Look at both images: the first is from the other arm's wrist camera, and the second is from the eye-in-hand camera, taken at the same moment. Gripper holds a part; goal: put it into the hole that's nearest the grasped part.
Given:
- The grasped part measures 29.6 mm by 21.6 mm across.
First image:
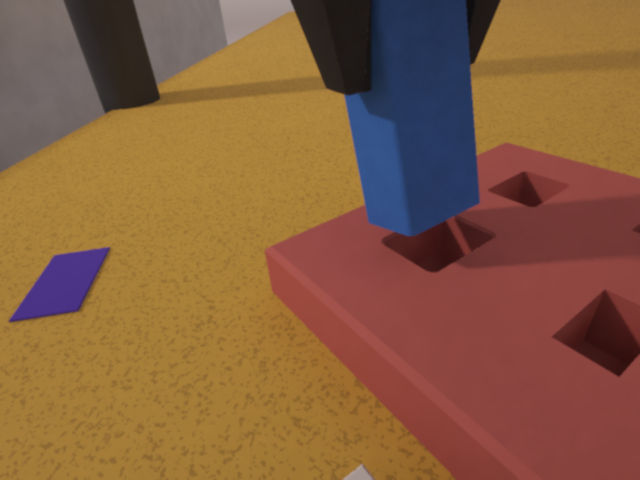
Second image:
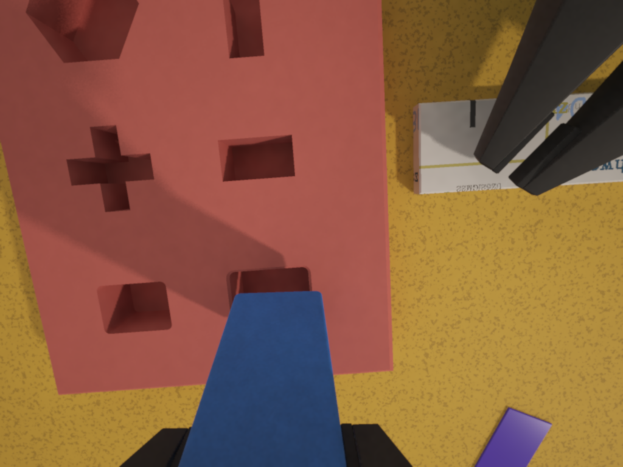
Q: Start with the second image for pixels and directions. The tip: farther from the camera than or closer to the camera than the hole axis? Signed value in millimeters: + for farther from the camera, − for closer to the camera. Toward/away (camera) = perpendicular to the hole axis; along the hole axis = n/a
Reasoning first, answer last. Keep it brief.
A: The second image: tip at [279, 318], hole at [270, 298]
The first image: tip at [422, 212], hole at [438, 237]
Let g be the gap along the axis, d the offset away from the second image's camera, and s the offset to the right in the second image
s ≈ 5.0 mm
In the second image it looks 5.7 mm out along the axis: 0.39 g + 0.92 d - 0.05 s = 5.7
In the first image it looks 7.6 mm out along the axis: 0.84 g + 0.45 d - 0.31 s = 7.6
Solving: g = 9.6 mm, d = 2.4 mm
Answer: 2.4

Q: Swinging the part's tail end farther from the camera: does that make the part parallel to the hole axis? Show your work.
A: Tip at [279, 318]
30 mm back along its center line: [273, 397]
If it were straight, that would be at [268, 374]
The difference has a component of 23.7 px farther from the camera
At about 3.64 px/mm, that's 23.7 / 3.64 = 6.5 mm
Its tail end leans asin(6.5 / 30) = 13° that way, so its tip points closer to the camera
Answer: no

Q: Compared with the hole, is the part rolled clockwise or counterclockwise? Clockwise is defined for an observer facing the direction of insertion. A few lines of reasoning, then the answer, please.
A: Across its tip, its midline runs from [237, 319] to [321, 316]
Matched to the hole, that would run from [237, 321] to [321, 314]
So it's rolled about 3° clockwise
Answer: clockwise

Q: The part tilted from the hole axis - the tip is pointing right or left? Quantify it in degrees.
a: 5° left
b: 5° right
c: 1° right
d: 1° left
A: a
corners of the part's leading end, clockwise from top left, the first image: [365, 222], [431, 192], [482, 201], [411, 237]
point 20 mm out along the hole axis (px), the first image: [444, 182]
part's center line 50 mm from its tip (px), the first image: [400, 41]
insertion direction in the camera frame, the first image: [0.08, 0.83, 0.55]
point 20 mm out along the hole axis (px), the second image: [262, 323]
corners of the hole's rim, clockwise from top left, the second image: [228, 273], [307, 267], [312, 322], [234, 328]
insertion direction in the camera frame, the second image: [-0.01, -0.15, 0.99]
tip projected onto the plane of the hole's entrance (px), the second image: [282, 306]
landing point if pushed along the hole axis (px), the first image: [420, 237]
